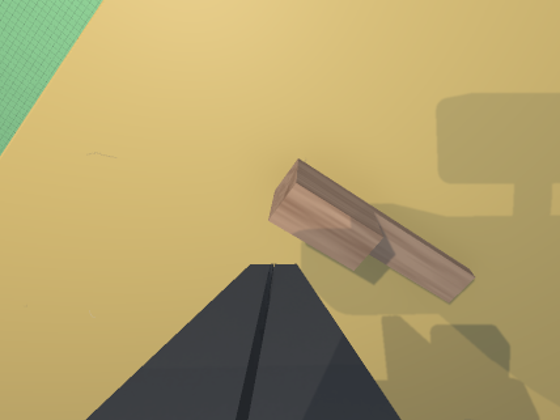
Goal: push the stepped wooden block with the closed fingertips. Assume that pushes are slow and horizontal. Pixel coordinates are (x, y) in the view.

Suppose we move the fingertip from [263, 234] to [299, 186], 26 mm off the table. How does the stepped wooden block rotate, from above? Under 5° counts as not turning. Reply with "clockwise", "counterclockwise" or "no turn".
clockwise
